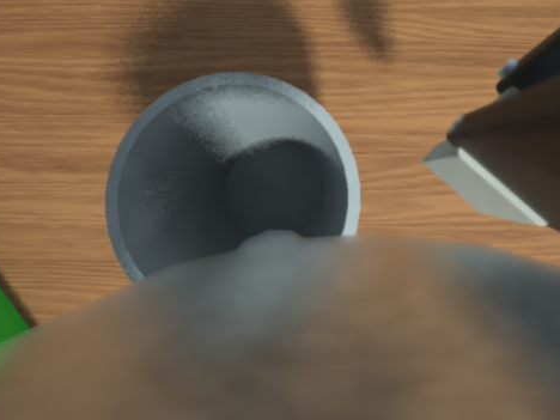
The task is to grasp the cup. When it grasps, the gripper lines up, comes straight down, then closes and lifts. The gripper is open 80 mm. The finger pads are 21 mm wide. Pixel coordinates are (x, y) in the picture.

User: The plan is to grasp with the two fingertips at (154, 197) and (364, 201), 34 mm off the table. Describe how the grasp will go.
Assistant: It's held firmly, and lifts cleanly.
